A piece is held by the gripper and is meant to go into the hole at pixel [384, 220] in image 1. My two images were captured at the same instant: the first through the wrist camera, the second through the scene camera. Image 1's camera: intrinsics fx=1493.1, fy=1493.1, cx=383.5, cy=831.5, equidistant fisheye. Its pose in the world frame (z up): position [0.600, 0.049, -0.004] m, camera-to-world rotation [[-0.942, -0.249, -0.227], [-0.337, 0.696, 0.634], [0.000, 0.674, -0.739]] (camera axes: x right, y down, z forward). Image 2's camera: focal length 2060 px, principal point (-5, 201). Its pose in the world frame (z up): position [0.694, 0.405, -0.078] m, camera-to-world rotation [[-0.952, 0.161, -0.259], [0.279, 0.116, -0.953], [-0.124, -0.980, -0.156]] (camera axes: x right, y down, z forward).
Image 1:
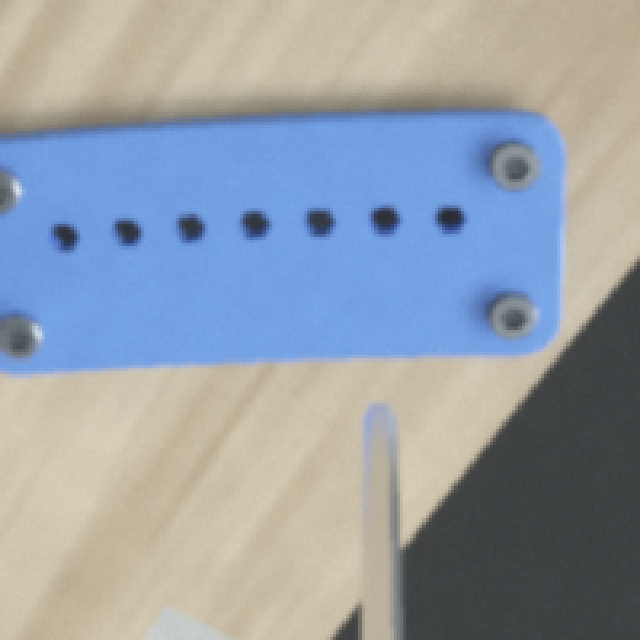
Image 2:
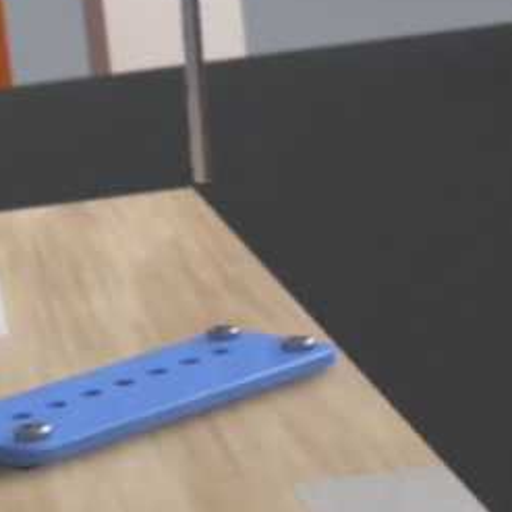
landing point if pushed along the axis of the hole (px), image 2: (223, 368)
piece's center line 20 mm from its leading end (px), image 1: (381, 534)
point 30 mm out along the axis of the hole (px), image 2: (168, 179)
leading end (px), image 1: (380, 415)
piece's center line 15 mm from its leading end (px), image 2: (195, 86)
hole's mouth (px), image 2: (189, 361)
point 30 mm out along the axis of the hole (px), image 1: (384, 327)
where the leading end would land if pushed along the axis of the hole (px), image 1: (380, 295)
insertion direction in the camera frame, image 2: [0.12, 0.98, 0.16]
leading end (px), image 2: (202, 181)
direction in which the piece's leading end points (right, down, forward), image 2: [0.09, 0.98, 0.19]

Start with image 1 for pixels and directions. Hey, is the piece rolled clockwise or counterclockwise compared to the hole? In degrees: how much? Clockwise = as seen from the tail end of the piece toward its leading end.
Can't tell exactly from this view: probably between 21.0° clockwise and 7.0° counterclockwise. A closer look or another angle would help.

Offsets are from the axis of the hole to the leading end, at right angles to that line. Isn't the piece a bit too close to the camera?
No

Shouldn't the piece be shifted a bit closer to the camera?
Yes

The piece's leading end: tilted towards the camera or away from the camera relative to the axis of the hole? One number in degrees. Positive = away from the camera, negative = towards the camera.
-2.7

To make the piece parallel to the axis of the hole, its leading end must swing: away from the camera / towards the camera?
away
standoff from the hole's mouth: 30 mm

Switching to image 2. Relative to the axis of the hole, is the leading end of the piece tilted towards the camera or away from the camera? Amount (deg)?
1.8° away
